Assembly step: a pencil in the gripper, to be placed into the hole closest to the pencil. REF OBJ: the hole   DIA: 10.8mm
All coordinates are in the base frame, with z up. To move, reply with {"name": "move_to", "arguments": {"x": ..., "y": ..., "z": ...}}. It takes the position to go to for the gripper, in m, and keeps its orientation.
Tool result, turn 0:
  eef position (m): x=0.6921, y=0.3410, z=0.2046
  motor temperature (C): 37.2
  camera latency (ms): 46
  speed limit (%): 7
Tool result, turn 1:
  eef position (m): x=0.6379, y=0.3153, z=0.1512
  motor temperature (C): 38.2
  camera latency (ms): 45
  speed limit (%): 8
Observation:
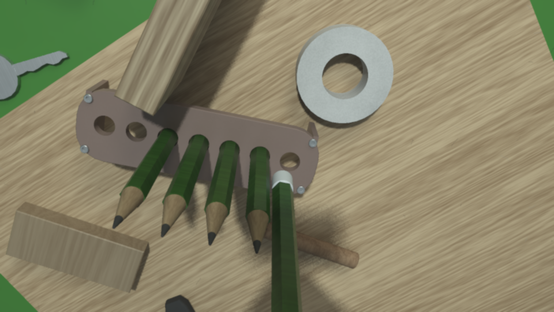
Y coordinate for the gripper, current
0.3153 m
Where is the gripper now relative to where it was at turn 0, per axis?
x=-0.0542, y=-0.0257, z=-0.0534
